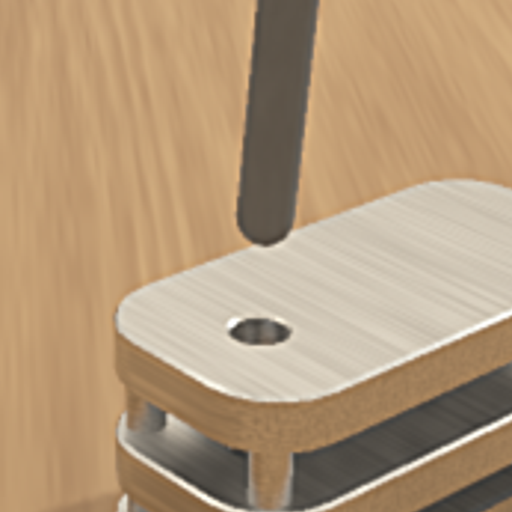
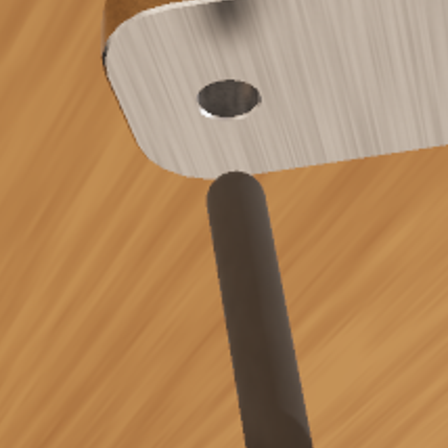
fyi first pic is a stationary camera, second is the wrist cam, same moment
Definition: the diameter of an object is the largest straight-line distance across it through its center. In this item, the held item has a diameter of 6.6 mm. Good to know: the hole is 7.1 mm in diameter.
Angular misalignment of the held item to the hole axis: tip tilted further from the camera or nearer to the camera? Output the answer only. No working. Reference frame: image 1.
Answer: nearer
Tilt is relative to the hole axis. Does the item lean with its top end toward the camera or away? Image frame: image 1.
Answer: away
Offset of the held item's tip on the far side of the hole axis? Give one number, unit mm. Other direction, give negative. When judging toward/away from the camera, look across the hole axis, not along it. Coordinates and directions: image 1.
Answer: -0.2
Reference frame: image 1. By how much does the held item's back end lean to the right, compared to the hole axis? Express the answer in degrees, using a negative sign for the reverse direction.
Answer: 4
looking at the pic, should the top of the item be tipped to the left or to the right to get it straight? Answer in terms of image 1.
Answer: left
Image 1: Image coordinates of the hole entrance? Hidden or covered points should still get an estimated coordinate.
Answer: (259, 330)
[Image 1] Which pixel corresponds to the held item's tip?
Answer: (262, 244)
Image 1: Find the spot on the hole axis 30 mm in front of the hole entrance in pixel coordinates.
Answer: (266, 77)
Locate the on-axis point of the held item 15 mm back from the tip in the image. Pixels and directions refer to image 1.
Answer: (276, 112)
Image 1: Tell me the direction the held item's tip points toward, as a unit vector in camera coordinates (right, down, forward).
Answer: [-0.10, 0.86, 0.49]
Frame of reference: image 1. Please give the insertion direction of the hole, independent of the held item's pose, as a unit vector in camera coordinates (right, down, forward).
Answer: [-0.03, 0.83, 0.56]
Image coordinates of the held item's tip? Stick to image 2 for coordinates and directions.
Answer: (231, 177)
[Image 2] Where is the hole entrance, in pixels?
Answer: (228, 100)
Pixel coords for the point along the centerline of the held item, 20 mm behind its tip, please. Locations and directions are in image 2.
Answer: (258, 329)
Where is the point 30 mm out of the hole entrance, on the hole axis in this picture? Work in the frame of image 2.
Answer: (239, 325)
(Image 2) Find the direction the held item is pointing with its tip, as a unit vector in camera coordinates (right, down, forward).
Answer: [-0.16, -0.80, 0.58]
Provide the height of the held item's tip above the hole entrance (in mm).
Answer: 10.8
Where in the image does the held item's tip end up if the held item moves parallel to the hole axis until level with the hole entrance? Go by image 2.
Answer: (228, 101)
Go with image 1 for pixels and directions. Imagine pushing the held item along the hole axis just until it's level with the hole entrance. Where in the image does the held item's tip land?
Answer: (260, 330)
